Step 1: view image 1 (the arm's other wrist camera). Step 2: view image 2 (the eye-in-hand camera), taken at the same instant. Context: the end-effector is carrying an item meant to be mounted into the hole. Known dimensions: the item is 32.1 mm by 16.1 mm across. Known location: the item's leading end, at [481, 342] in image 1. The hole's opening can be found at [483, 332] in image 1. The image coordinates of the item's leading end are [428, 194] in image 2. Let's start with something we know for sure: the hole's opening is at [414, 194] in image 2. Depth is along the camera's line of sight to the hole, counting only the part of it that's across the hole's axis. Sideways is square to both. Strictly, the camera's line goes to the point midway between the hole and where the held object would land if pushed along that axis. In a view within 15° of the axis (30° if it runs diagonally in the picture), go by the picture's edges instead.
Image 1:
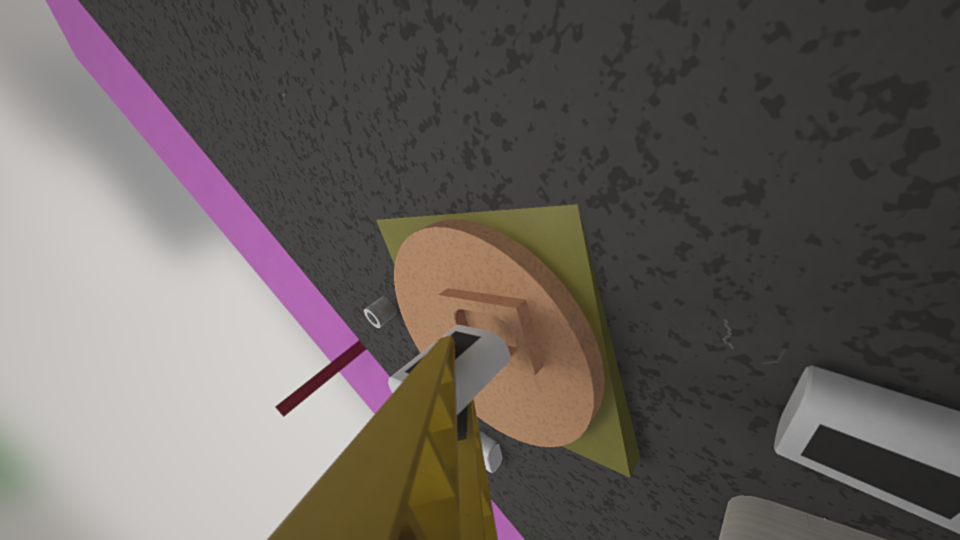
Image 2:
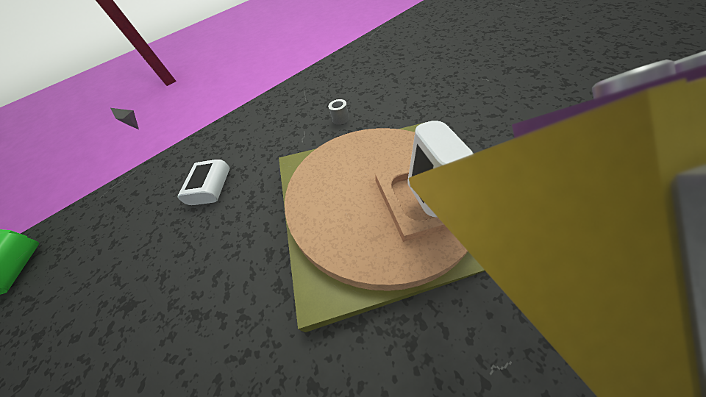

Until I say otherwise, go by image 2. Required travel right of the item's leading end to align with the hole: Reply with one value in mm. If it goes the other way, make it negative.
-8.2
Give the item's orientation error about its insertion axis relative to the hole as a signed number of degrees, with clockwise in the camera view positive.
-2°
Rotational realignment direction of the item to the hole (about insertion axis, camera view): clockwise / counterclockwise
clockwise
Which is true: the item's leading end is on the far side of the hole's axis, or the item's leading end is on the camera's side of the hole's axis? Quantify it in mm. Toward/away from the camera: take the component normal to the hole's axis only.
Camera's side, 5.8 mm
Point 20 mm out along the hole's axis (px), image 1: [453, 357]
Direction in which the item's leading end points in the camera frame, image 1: [0.65, -0.45, 0.61]
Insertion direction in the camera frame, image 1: [0.65, -0.45, 0.61]
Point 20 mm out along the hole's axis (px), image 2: [418, 172]
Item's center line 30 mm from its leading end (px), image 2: [439, 155]
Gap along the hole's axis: 10.0 mm
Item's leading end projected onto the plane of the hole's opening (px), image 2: [425, 204]
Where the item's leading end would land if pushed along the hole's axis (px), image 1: [496, 330]
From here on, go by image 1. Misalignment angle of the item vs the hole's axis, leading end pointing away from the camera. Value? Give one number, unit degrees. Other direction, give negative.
0
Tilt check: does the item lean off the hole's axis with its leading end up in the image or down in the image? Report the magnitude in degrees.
0°
